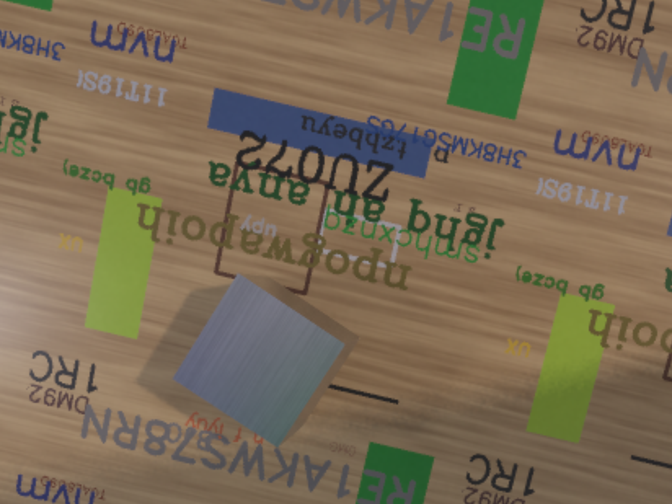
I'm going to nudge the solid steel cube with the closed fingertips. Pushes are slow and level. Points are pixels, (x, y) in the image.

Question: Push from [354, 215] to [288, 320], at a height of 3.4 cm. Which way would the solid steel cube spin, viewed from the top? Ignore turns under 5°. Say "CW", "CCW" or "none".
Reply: none
